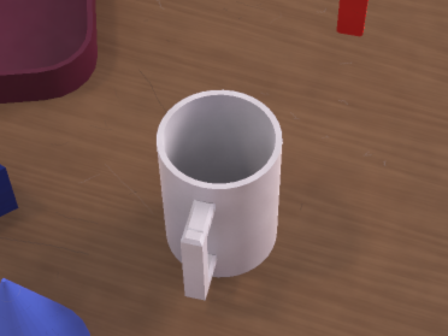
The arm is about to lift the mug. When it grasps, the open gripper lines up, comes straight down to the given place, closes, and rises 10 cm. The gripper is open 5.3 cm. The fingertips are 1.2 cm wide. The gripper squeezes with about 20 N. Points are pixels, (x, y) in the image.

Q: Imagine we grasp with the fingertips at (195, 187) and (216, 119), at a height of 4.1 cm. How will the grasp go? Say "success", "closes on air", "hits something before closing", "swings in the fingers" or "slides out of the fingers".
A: success
